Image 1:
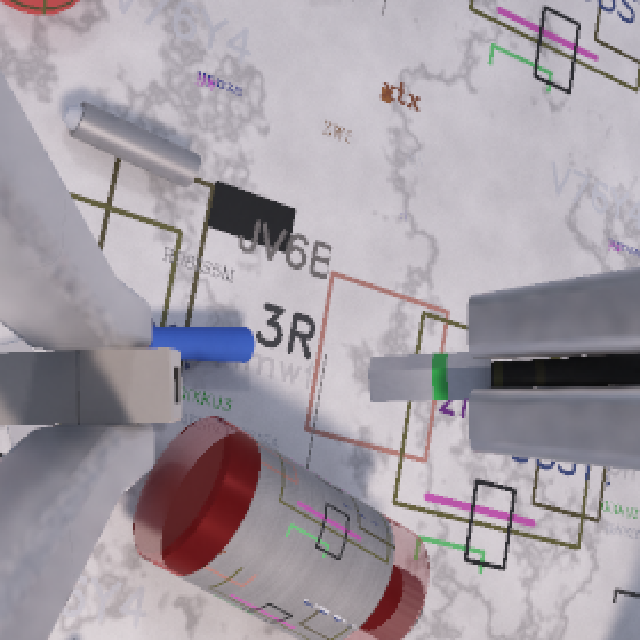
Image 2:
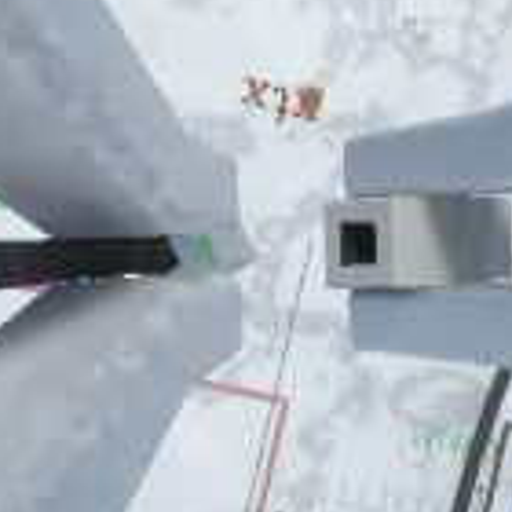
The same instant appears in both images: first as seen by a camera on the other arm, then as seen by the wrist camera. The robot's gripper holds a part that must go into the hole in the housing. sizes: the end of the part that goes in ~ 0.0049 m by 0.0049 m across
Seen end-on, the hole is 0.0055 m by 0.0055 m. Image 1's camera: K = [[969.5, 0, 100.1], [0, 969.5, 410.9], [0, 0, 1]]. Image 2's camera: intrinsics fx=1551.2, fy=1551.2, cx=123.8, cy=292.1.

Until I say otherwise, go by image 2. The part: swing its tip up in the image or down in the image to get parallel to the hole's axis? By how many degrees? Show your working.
Tip at [233, 249]
30 mm back along its center line: [71, 260]
If it were straight, that would be at [30, 256]
The difference has a component of 4.8 px down in the image
At about 10.57 px/mm, that's 4.8 / 10.57 = 0.5 mm
Its tail end leans asin(0.5 / 30) = 1° that way, so its tip points up in the image
Final answer: 1 degree down
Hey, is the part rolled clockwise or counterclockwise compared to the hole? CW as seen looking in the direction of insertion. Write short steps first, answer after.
Across its tip, its midline runs from [224, 230] to [243, 269]
Matched to the hole, that would run from [232, 227] to [234, 271]
So it's rolled about 27° counterclockwise
Final answer: Counterclockwise
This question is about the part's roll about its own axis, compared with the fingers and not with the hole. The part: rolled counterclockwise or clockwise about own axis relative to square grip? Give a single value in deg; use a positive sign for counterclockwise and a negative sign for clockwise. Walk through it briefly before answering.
Across its tip, its midline runs from [224, 230] to [243, 269]
Square in the fingers, that would run from [232, 227] to [234, 271]
So it's rolled about 27° counterclockwise
Final answer: 27
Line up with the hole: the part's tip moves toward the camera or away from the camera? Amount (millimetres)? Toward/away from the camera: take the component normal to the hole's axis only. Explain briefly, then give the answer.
Image 2: tip at [233, 249], hole at [357, 243]
Image 1: tip at [370, 379], hole at [176, 385]
Let g be the gap along the axis, d the offset away from image 2's camera, and s the offset downward in image 2
s ≈ 0.2 mm
In image 2 it looks 13.4 mm out along the axis: 0.59 g + 0.81 d = 13.4
In image 1 it looks 27.6 mm out along the axis: 0.99 g + 0.14 d = 27.6
Solving: g = 28.5 mm, d = -4.2 mm
Final answer: 4.2 mm away
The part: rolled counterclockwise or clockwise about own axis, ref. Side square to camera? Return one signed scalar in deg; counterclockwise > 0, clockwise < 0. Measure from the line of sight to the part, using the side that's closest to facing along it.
25
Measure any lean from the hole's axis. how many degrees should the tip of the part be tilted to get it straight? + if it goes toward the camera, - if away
+10°
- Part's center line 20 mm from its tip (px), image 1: [523, 373]
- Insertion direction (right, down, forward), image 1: [-0.98, 0.02, 0.21]
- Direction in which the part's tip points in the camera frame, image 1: [-0.92, 0.03, 0.38]
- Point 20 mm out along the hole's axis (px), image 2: [255, 247]
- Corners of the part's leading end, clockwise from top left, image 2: [207, 240], [241, 219], [260, 258], [226, 279]
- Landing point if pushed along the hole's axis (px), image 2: [384, 244]
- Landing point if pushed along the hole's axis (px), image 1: [173, 383]
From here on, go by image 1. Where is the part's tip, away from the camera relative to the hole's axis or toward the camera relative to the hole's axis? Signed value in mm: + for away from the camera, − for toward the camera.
-3.9
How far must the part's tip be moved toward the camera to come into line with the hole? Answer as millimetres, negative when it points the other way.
-3.9
